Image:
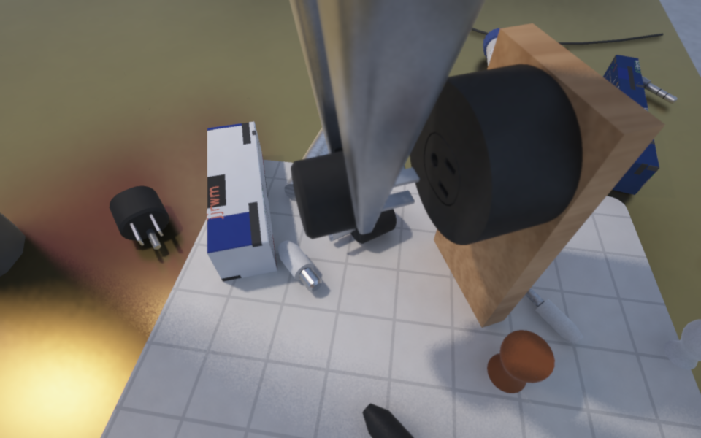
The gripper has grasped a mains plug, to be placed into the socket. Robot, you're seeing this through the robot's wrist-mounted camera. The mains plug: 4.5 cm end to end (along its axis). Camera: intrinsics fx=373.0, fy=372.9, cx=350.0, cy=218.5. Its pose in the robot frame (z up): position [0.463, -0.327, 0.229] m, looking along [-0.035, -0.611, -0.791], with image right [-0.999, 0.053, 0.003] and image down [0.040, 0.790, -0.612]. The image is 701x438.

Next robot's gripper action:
It's lined up and straight, so push it straight in.

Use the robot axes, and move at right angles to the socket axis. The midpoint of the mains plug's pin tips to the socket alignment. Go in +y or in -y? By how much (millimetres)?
+y, 0.1 mm

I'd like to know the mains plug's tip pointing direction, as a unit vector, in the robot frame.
[-0.97, -0.25, 0.00]

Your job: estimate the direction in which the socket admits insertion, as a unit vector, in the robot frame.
[-0.97, -0.25, 0.00]

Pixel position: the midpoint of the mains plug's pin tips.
(409, 176)

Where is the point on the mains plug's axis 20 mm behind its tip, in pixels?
(361, 187)

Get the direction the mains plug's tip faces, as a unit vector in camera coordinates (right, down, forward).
[0.95, -0.23, 0.19]

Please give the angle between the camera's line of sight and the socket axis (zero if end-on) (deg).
64.4 deg

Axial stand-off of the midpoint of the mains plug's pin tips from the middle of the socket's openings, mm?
13.7 mm

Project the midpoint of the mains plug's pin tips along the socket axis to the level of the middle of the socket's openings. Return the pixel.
(440, 169)

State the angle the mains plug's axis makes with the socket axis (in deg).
0.2 deg
